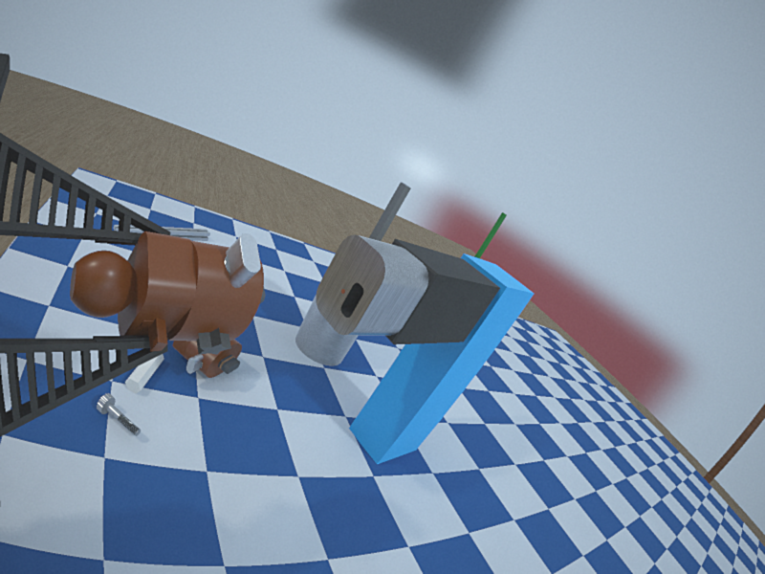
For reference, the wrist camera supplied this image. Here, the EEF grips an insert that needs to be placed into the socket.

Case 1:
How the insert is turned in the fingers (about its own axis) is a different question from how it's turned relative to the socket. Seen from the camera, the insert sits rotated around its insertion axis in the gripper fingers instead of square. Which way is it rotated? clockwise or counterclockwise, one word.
counterclockwise

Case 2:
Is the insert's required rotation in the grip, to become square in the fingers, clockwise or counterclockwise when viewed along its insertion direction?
Clockwise

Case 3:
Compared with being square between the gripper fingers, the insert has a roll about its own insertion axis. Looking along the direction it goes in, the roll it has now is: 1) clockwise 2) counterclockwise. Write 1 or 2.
2

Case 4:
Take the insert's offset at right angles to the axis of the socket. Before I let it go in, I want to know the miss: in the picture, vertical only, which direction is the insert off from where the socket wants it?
Down

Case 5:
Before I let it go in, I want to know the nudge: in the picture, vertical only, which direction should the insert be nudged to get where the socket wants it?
Up

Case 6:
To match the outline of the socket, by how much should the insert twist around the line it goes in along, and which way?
Anticlockwise, 30°.
